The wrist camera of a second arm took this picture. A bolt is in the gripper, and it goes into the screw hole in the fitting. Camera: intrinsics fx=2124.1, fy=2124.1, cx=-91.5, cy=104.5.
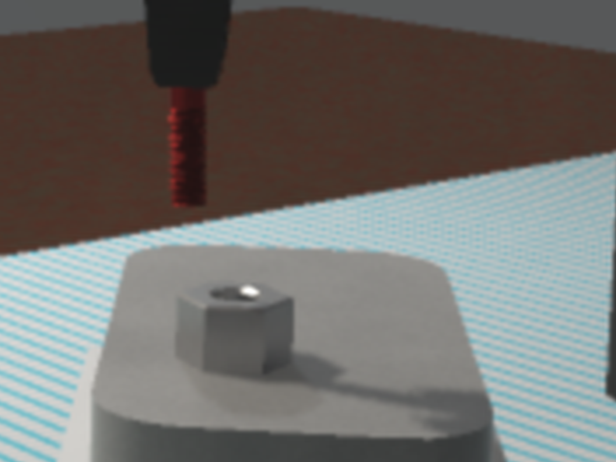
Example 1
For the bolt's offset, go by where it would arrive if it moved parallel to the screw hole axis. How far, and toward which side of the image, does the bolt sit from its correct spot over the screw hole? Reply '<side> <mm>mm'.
left 5.3mm
